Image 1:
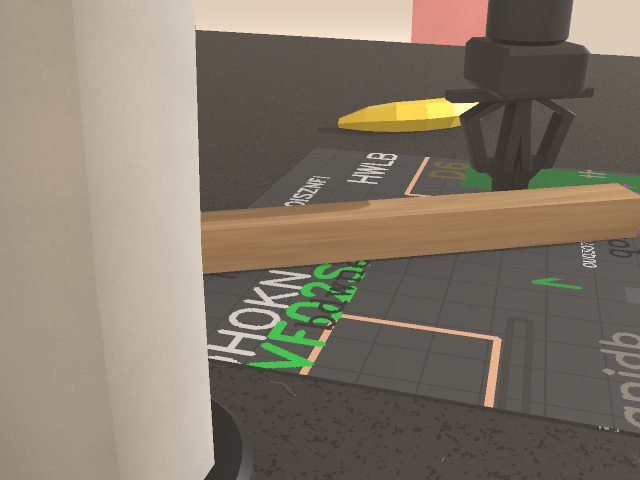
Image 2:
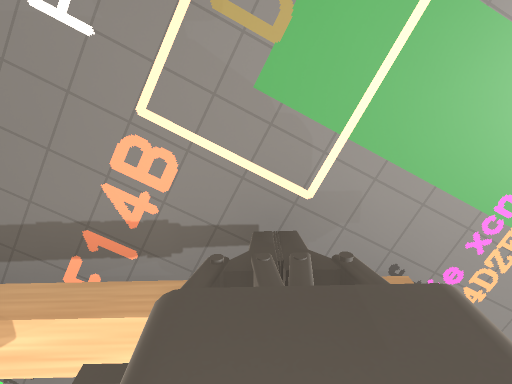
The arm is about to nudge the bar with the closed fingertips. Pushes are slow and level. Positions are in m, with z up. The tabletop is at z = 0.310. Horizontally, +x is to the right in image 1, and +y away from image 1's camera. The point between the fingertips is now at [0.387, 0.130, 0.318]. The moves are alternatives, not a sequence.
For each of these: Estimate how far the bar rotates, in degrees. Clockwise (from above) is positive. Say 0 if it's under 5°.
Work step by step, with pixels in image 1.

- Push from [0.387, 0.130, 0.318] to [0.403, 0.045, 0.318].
Center of mass: [421, 225]
Path: [507, 203] to [578, 259]
Looking along the push, its line passes 0.070 m left of the center of mass.
Pushing on the left turns it clockwise.
Answer: 27

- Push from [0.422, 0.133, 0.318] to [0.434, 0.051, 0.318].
Center of mass: [421, 225]
Path: [561, 202] to [631, 254]
Looking along the push, its line passes 0.104 m left of the center of mass.
Pushing on the left turns it clockwise.
Answer: 25

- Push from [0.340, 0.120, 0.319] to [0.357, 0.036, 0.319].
Center of mass: [421, 225]
Path: [437, 208] to [494, 265]
Looking along the push, its line passes 0.022 m left of the center of mass.
Pushing on the left turns it clockwise.
Answer: 28
